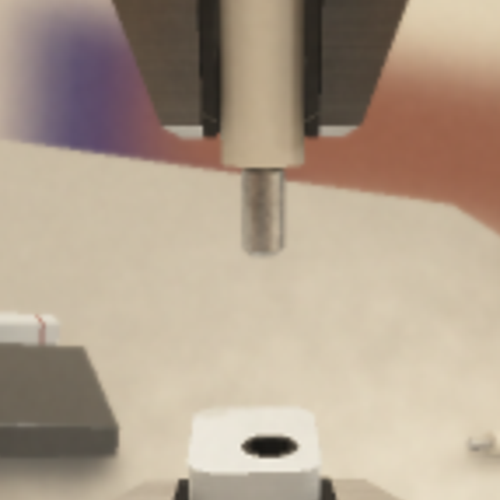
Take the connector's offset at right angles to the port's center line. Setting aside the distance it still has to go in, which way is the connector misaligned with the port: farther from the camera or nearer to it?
Farther
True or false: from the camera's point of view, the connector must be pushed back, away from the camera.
False
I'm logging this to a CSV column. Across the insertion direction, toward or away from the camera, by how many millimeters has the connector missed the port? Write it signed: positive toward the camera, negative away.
-3
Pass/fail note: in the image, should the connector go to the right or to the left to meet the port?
To the right
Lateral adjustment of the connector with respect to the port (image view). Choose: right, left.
Right
